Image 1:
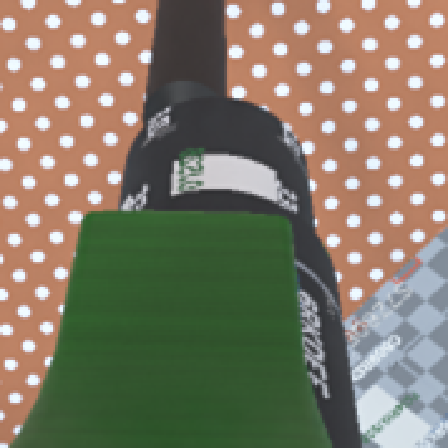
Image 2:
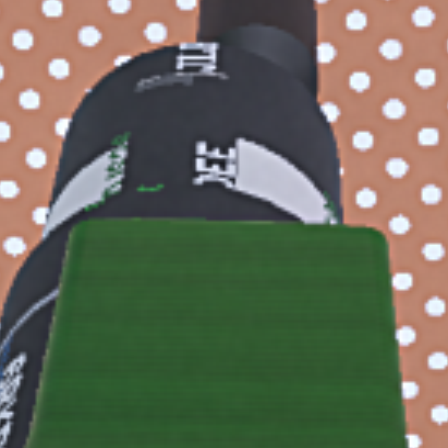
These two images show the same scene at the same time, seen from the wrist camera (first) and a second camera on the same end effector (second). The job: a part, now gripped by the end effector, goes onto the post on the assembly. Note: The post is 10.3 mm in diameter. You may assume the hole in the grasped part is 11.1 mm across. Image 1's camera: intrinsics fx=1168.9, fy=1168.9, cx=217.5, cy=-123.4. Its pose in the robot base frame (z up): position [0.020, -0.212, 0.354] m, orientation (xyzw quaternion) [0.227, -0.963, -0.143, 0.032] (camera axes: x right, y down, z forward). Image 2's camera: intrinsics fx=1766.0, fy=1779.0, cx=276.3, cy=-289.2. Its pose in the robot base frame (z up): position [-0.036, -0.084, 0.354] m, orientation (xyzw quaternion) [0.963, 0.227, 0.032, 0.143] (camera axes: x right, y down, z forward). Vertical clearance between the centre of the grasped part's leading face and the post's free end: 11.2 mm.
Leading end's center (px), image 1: (216, 178)
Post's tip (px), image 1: (184, 126)
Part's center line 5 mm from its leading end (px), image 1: (215, 203)
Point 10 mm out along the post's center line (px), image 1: (181, 170)
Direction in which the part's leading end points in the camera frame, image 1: [0.00, -0.29, 0.96]
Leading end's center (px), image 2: (200, 167)
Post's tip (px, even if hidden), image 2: (255, 95)
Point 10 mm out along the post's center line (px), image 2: (253, 162)
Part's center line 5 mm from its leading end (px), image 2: (197, 205)
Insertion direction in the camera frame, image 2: [0.00, -0.29, 0.96]
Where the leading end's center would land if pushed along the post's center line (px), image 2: (206, 92)
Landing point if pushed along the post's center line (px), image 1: (216, 128)

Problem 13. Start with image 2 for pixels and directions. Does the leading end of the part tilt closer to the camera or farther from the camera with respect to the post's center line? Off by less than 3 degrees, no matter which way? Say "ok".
ok
